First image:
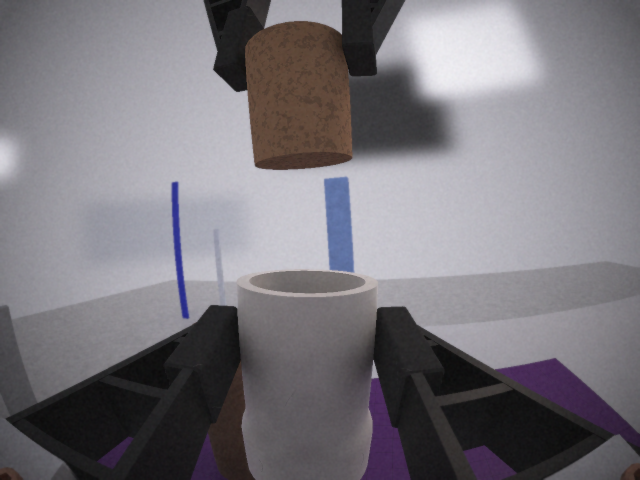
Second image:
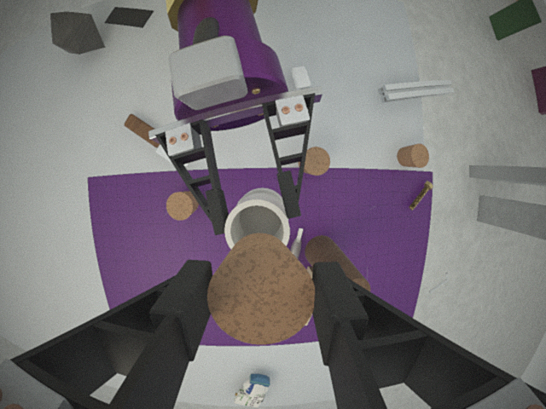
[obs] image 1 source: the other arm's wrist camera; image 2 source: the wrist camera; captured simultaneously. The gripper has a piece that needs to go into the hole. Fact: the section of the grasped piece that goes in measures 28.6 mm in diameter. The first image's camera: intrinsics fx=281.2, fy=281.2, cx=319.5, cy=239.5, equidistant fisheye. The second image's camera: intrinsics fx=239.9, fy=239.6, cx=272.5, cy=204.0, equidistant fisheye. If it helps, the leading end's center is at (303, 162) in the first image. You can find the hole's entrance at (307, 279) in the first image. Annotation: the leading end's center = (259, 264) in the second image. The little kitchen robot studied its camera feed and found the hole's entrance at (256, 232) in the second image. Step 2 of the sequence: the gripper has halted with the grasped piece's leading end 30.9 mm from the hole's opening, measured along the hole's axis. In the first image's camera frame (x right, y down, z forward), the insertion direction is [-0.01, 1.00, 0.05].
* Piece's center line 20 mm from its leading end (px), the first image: (298, 95)
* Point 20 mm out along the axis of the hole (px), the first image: (308, 199)
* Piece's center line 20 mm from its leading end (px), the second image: (260, 281)
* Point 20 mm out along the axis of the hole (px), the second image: (253, 243)
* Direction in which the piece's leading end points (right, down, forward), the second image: [-0.07, -0.05, 1.00]
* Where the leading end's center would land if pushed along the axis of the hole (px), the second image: (263, 242)
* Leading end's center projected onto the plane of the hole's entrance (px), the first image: (301, 275)
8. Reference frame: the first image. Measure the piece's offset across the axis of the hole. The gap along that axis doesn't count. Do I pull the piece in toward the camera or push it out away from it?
Pull it in toward the camera, 7 mm.
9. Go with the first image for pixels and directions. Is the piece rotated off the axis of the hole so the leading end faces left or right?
Right
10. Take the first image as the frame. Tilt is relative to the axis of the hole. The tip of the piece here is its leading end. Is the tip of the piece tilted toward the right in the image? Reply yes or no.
yes
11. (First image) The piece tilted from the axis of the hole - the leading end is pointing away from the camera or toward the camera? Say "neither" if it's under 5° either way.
neither
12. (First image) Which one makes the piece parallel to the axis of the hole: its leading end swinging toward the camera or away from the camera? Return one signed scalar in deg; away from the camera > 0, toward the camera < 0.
-4
